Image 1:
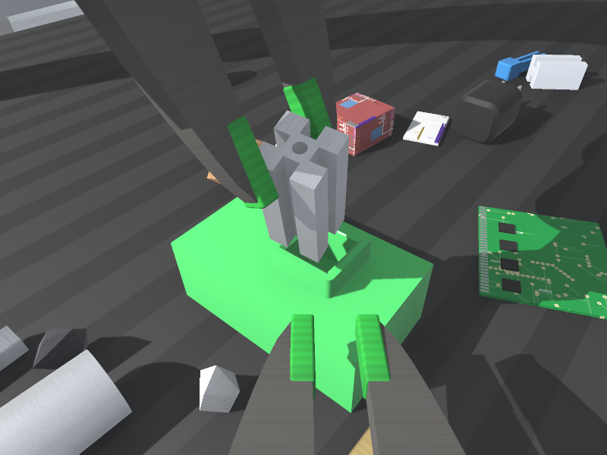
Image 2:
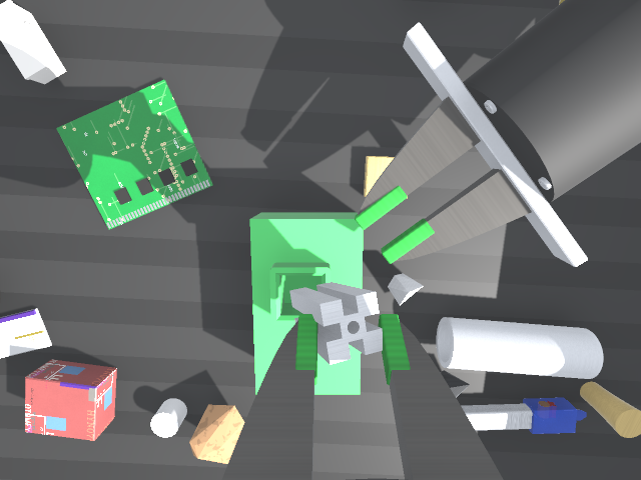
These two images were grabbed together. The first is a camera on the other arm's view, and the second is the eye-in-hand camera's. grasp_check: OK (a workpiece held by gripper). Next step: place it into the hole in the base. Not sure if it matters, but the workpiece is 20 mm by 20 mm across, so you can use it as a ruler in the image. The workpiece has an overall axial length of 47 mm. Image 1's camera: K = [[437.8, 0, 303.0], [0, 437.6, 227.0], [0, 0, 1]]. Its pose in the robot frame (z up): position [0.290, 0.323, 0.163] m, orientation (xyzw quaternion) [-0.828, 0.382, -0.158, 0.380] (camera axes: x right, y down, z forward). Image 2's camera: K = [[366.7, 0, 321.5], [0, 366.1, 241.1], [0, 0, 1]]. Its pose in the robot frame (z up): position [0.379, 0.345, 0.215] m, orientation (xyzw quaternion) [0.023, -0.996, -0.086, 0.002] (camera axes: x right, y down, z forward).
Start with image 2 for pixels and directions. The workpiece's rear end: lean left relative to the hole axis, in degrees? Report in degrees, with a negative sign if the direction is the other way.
-15
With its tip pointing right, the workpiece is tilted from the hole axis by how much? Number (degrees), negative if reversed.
-15
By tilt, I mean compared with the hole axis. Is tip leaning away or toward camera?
away
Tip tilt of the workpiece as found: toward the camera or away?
As found, the tip is tilted 14° away from the camera.
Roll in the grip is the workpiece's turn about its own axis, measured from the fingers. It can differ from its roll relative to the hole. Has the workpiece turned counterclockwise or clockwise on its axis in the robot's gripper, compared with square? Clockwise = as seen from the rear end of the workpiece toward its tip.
Counterclockwise
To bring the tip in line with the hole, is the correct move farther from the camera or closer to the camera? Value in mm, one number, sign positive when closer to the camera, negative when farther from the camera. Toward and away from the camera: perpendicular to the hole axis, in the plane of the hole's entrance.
+0.5
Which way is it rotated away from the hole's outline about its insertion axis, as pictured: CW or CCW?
CCW
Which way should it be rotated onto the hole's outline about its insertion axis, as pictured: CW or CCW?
CW
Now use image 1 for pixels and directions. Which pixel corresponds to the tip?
(307, 228)
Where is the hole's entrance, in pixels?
(321, 242)
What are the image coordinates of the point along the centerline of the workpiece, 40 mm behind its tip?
(301, 163)
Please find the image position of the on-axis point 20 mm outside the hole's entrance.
(321, 202)
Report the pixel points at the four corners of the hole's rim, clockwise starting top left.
(285, 246), (316, 219), (358, 239), (327, 269)
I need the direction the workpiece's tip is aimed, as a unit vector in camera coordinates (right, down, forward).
[0.05, 0.47, 0.88]
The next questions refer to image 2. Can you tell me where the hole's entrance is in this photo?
(300, 296)
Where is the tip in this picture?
(314, 307)
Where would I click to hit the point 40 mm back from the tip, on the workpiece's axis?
(345, 323)
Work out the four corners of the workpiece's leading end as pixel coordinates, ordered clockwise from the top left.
(289, 290), (331, 281), (338, 324), (297, 334)
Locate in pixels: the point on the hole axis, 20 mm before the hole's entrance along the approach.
(298, 311)
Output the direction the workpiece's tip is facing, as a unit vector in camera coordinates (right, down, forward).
[-0.29, 0.04, 0.96]
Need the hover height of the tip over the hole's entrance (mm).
11.5 mm
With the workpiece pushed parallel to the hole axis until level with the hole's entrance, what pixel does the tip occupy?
(315, 299)
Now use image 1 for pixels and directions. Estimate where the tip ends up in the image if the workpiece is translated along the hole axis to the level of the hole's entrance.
(308, 251)
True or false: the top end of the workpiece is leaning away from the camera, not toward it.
False
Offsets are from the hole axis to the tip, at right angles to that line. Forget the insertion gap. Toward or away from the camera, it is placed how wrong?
Too much toward the camera
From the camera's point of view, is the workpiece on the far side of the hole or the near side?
The near side
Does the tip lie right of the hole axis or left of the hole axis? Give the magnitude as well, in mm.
Left, 5.4 mm
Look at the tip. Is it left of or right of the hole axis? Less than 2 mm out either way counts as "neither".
Left
